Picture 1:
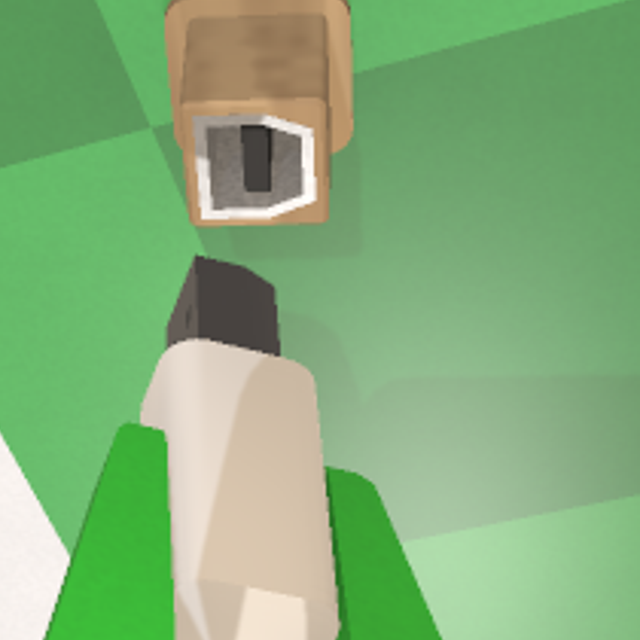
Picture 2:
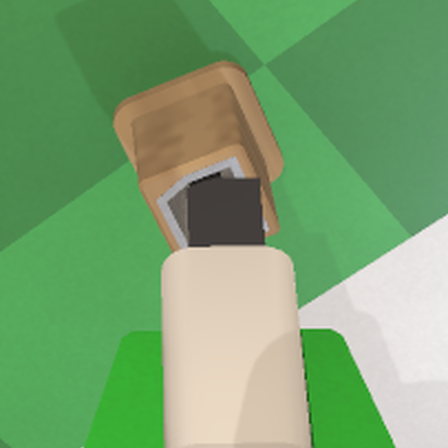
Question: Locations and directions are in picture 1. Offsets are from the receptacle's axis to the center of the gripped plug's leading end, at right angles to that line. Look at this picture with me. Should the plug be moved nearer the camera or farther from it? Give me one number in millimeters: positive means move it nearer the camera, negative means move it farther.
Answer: +7 mm

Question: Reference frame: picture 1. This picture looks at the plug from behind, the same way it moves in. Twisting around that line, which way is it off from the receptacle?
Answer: Clockwise.

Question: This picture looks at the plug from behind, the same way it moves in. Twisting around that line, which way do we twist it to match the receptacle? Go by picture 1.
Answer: Counterclockwise.

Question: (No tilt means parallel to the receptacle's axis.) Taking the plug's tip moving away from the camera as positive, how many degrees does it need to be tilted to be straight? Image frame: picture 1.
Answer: -2°

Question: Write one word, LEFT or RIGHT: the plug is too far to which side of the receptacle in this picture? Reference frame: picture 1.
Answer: LEFT

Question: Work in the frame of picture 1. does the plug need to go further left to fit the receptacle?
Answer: no

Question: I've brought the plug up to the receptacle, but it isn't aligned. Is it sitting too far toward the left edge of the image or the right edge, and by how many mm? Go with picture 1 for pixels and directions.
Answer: The left edge, 2 mm

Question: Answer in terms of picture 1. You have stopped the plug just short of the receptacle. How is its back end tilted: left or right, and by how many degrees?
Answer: Right, 4°

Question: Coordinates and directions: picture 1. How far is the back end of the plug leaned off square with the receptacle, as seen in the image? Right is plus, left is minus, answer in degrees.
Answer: 4°

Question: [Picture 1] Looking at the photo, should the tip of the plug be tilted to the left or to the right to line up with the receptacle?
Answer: To the right.
